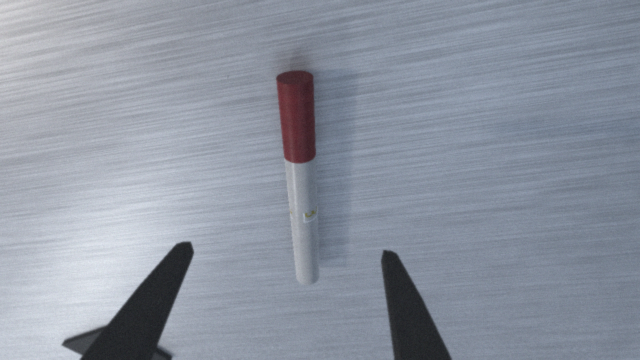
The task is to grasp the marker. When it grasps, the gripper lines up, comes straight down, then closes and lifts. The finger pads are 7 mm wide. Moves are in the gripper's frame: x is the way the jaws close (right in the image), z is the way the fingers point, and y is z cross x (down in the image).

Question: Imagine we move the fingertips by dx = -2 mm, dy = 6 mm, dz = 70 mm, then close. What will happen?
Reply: It's held firmly, and lifts cleanly.
